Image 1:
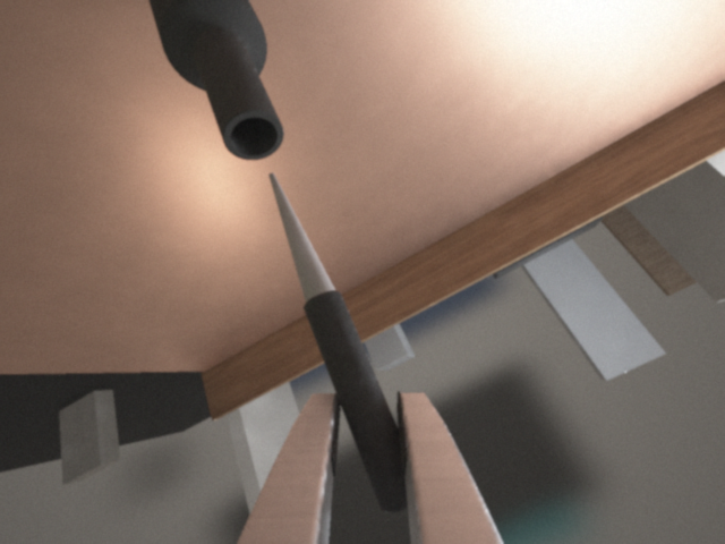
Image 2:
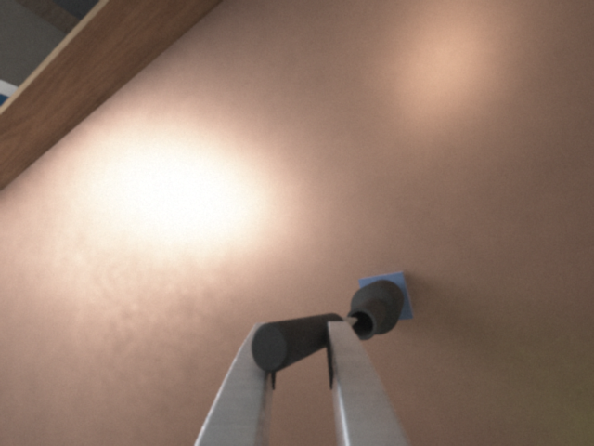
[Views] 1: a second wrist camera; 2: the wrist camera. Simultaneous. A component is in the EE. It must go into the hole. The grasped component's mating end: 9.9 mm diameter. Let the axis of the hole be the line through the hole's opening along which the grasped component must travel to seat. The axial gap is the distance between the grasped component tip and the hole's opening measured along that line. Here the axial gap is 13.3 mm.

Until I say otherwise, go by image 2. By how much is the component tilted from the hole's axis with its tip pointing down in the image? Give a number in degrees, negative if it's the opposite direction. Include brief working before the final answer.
Tip at [355, 319]
50 mm back along its center line: [331, 327]
If it were straight, that would be at [331, 342]
The difference has a component of 15.1 px up in the image
At about 2.36 px/mm, that's 15.1 / 2.36 = 6.4 mm
Its rear end leans asin(6.4 / 50) = 7° that way, so its tip points down in the image
So: 7

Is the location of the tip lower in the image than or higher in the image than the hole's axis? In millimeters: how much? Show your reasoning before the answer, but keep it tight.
Tip at [355, 319], hole at [360, 323]
Gap along the axis ≈ 13.3 mm
Pushed straight in, it lands at [359, 315]
Its miss has a component of 8.1 px up in the image
Scale that way ≈ 1.59 px/mm
Offset = 8.1 / 1.59 = 5.1 mm
So: 5.1 mm higher

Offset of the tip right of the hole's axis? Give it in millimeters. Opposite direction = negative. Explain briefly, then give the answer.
Tip at [355, 319], hole at [360, 323]
Gap along the axis ≈ 13.3 mm
Pushed straight in, it lands at [359, 315]
Its miss has a component of 0.8 px left
Scale that way ≈ 1.53 px/mm
Offset = 0.8 / 1.53 = 0.5 mm
So: -0.5
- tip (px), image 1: [271, 174]
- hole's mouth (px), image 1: [254, 137]
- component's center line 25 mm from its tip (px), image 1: [296, 236]
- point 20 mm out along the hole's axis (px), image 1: [271, 179]
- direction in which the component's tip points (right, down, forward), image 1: [-0.40, -0.88, 0.26]
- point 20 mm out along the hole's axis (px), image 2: [354, 331]
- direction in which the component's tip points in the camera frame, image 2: [0.40, 0.26, 0.88]
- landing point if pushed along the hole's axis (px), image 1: [260, 148]
